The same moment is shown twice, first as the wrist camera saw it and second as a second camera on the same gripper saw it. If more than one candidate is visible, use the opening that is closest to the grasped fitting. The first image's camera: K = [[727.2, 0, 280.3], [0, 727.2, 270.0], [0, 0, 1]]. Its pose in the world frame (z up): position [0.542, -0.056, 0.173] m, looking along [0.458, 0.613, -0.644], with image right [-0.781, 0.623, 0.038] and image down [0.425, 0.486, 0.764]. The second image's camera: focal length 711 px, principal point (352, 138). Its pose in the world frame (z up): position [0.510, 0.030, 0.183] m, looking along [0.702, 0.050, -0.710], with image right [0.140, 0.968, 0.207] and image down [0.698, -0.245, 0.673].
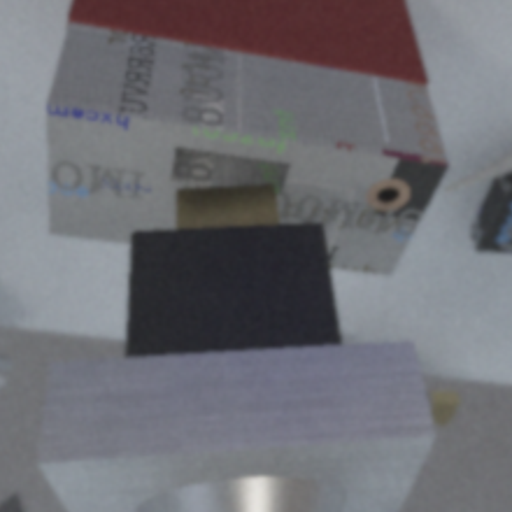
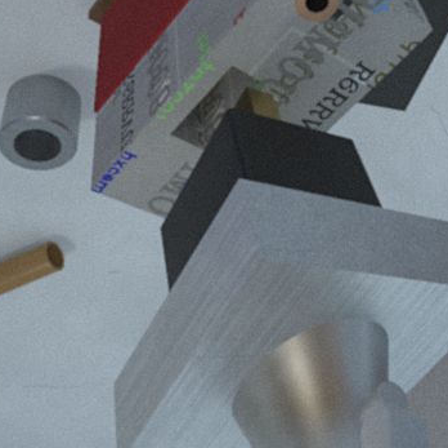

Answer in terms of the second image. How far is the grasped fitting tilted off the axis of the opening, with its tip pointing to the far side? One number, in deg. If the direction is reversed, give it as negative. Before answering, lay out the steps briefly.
Tip at (239, 122)
50 mm back along its center line: (295, 326)
If it were straight, that would be at (269, 333)
The difference has a component of 1.1 px to the near side
At about 3.49 px/mm, that's 1.1 / 3.49 = 0.3 mm
Its rear end leans asin(0.3 / 50) = 0° that way
Answer: 0

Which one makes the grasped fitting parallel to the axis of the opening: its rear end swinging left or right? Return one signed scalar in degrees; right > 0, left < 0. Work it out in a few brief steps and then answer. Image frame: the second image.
Tip at (239, 122)
50 mm back along its center line: (295, 326)
If it were straight, that would be at (269, 333)
The difference has a component of 27.1 px right
At about 6.42 px/mm, that's 27.1 / 6.42 = 4.2 mm
Its rear end leans asin(4.2 / 50) = 5° that way, so its tip points left
Answer: -5

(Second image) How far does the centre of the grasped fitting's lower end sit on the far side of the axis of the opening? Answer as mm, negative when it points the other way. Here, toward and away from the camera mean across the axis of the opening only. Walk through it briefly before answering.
The second image: tip at (239, 122), opening at (217, 109)
The first image: tip at (226, 196), opening at (230, 172)
Let g be the gap along the axis, d the offset away from the second image's camera, and s the offset to the right in the second image
s ≈ 4.1 mm
In the second image it looks 3.1 mm out along the axis: 0.65 g + 0.76 d - 0.02 s = 3.1
In the first image it looks -0.7 mm across the axis (right is positive): -0.84 d + 0.54 s = -0.7
Solving: g = 0.8 mm, d = 3.5 mm
Answer: +3.5

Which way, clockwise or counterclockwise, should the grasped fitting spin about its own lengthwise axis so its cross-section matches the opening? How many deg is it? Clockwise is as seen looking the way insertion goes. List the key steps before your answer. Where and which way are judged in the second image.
Across its tip, its midline runs from (227, 119) to (251, 125)
Matched to the opening, that would run from (228, 117) to (249, 127)
So it's rolled about 12° counterclockwise
Answer: Clockwise, 12 degrees

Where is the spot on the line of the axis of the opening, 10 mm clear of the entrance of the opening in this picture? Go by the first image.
(229, 210)

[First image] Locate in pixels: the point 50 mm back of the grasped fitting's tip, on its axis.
(239, 444)

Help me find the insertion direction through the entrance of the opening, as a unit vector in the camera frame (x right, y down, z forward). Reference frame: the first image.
[-0.04, -0.76, 0.64]

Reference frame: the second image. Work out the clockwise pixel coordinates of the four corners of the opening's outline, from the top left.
(232, 65), (266, 84), (204, 150), (169, 134)

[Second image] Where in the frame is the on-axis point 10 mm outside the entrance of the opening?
(221, 143)

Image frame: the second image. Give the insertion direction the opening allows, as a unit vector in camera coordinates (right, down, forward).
[-0.21, -0.67, 0.71]

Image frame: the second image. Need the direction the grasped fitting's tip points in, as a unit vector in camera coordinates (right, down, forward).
[-0.29, -0.66, 0.70]

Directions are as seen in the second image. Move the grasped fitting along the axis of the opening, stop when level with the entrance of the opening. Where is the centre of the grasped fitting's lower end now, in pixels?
(239, 120)

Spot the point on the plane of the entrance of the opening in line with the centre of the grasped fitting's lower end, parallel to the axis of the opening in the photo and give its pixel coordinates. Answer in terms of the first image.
(226, 192)
